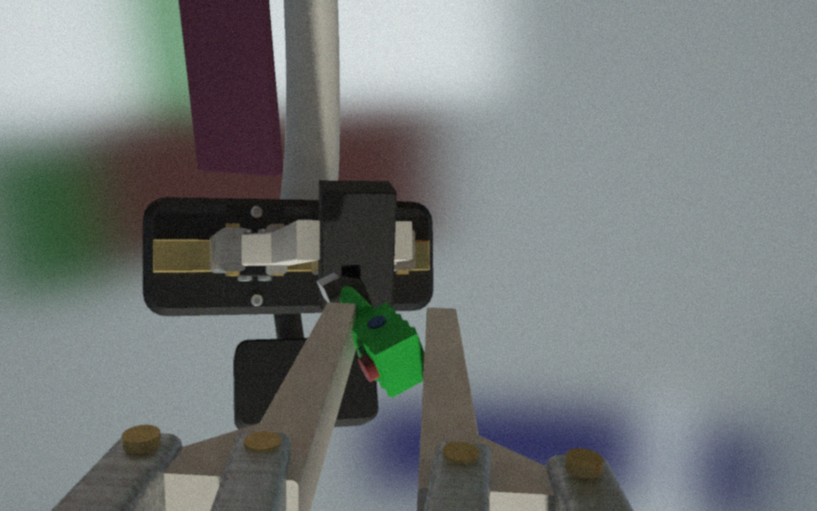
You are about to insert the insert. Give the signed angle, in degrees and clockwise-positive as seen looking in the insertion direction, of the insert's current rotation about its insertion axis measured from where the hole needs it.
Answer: -22°
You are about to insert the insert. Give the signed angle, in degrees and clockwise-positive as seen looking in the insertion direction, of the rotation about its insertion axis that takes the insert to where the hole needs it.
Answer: +22°
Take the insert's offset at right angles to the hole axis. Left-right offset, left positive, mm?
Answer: 5.9 mm
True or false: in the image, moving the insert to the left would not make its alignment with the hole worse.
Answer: False
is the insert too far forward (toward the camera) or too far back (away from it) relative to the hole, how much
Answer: too far forward, 2.9 mm
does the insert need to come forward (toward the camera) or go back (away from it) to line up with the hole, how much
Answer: back, 2.9 mm
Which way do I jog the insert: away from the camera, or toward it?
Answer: away
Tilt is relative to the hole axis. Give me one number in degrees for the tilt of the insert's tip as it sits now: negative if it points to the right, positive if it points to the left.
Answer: +13°
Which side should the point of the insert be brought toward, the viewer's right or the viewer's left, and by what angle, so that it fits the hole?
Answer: The viewer's right, 13°
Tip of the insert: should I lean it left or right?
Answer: Right.
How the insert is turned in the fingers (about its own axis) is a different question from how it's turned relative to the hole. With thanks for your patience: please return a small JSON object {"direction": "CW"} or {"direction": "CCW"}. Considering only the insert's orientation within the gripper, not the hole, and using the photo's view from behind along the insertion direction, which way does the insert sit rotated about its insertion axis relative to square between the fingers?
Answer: {"direction": "CCW"}
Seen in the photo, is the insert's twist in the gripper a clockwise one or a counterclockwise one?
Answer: It's a counterclockwise twist.
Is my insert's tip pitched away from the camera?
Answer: No.
